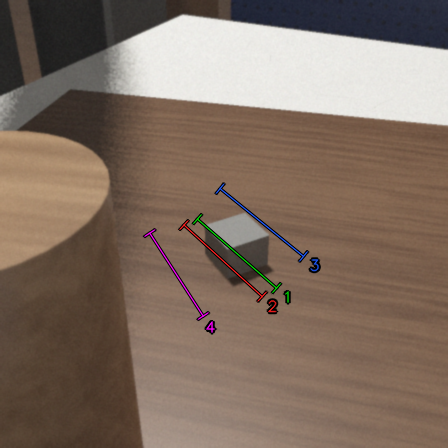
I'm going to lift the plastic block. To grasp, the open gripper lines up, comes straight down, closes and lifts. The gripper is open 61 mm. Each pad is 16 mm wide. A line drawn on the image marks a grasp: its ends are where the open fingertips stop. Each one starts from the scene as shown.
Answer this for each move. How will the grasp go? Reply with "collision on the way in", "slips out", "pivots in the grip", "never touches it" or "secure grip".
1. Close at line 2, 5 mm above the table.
secure grip
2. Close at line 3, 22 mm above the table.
never touches it
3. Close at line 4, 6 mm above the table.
never touches it
